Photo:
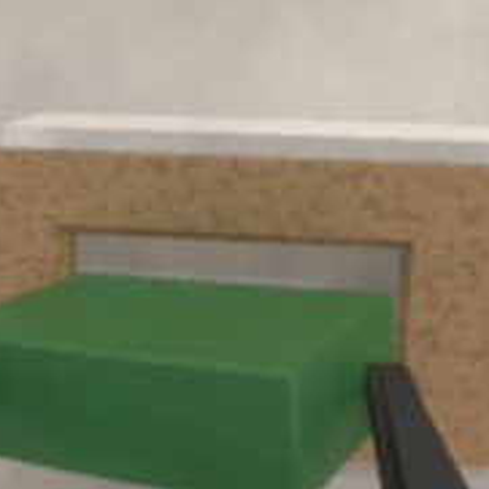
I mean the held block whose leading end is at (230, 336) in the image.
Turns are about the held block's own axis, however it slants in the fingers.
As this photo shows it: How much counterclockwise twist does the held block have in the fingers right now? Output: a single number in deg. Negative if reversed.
+3
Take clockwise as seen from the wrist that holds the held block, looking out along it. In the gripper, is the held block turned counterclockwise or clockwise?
counterclockwise
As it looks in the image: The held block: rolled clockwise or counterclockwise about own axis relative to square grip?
counterclockwise
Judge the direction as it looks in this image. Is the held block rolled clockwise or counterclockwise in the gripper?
counterclockwise
